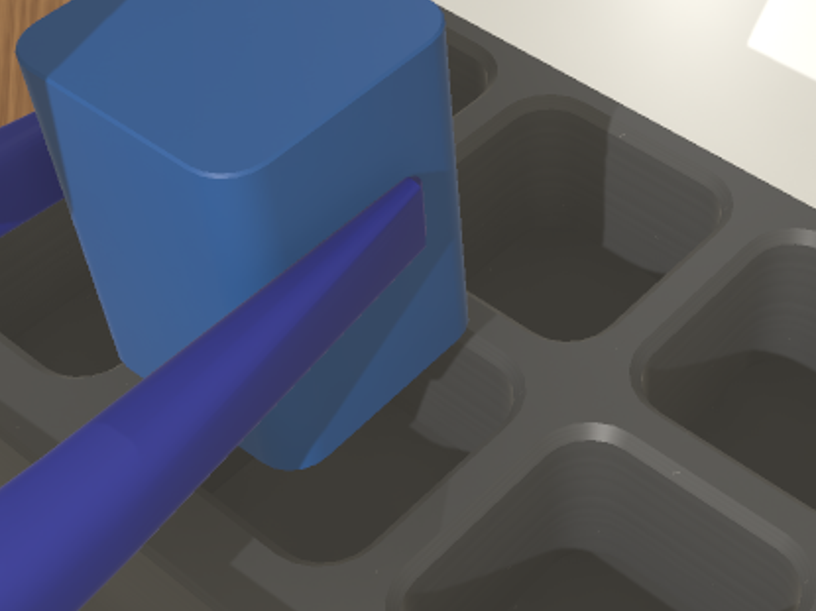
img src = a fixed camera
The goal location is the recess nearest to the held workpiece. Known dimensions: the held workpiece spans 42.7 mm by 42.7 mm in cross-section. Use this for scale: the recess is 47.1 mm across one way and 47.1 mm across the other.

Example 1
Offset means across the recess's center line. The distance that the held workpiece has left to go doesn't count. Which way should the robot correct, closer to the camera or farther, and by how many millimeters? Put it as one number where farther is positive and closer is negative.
-6.9 mm
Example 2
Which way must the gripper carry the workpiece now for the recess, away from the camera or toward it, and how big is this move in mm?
Toward the camera, 6.9 mm.
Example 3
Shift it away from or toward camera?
Toward
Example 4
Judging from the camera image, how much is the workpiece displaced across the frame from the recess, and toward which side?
2.9 mm toward the left
